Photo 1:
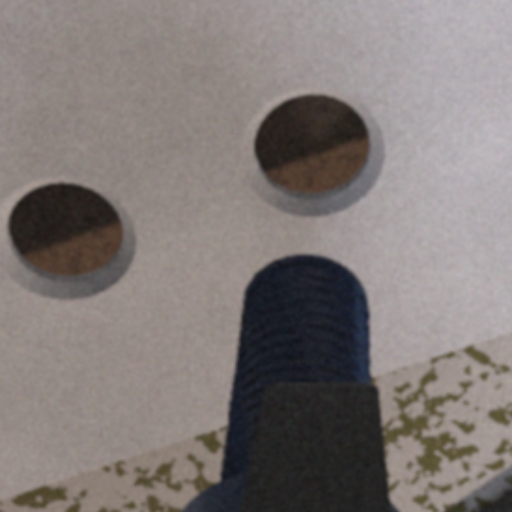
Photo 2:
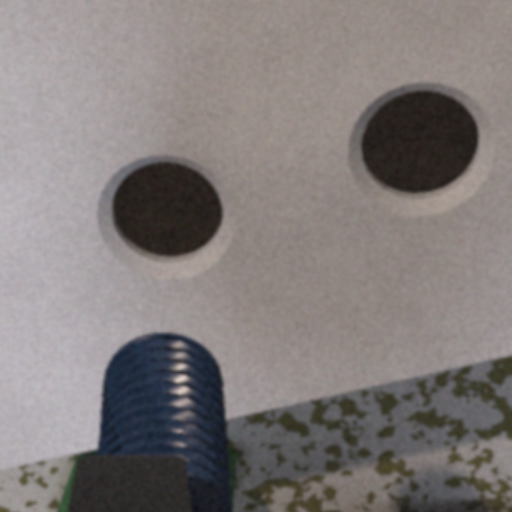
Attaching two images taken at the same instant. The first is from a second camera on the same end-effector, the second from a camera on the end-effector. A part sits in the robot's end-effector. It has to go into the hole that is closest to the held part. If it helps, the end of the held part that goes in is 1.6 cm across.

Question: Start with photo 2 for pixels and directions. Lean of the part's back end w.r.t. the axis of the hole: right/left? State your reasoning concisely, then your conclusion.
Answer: Tip at (163, 381)
10 mm back along its center line: (162, 425)
If it were straight, that would be at (155, 426)
The difference has a component of 7.0 px right
At about 8.11 px/mm, that's 7.0 / 8.11 = 0.9 mm
Its back end leans asin(0.9 / 10) = 5° that way, so its tip points left
=> Right

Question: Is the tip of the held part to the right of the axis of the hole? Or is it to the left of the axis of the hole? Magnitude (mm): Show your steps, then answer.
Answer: Tip at (163, 381), hole at (165, 219)
Gap along the axis ≈ 43.6 mm
Pushed straight in, it lands at (188, 226)
Its miss has a component of 23.6 px right
Scale that way ≈ 6.44 px/mm
Offset = 23.6 / 6.44 = 3.7 mm
=> 3.7 mm right
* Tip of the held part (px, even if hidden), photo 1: (306, 305)
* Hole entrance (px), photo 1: (313, 153)
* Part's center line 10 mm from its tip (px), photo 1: (303, 352)
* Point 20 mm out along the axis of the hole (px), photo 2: (153, 282)
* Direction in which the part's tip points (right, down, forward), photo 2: [0.00, -0.53, 0.85]
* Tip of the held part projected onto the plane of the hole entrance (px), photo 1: (289, 147)

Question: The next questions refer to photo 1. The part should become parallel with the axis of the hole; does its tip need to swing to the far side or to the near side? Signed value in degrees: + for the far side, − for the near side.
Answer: 0
